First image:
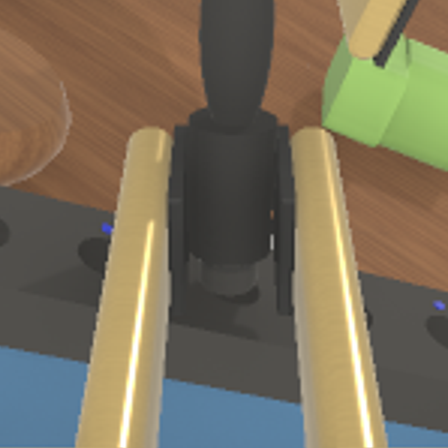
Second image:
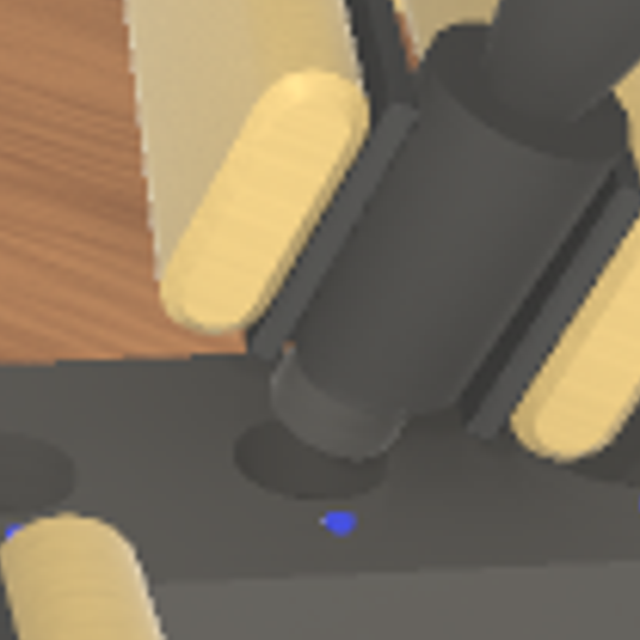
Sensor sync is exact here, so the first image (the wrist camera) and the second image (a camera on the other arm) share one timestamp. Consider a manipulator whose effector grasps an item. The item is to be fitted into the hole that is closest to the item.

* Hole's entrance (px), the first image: [231, 284]
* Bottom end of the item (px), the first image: [228, 282]
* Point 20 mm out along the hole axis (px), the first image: [274, 188]
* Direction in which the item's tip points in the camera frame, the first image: [-0.03, 0.92, 0.39]
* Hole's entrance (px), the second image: [311, 458]
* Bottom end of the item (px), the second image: [328, 414]
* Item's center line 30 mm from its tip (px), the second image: [539, 75]
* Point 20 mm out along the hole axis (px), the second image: [346, 205]
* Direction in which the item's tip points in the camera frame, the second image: [-0.30, 0.67, 0.68]
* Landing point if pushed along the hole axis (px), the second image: [325, 437]
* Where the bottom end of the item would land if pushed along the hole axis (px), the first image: [224, 291]

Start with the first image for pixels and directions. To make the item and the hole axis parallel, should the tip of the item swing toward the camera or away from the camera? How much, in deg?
Away, 2°

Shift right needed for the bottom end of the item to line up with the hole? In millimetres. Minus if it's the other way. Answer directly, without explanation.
+1

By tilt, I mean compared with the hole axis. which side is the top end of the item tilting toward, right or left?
left

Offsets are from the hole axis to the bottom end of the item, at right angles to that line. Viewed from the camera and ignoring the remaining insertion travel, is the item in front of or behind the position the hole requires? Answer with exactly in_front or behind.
in_front

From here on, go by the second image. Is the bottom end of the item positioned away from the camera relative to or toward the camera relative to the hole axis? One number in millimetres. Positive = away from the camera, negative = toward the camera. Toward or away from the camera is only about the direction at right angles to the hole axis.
+3

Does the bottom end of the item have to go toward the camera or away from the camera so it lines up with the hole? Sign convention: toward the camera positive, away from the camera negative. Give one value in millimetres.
+3
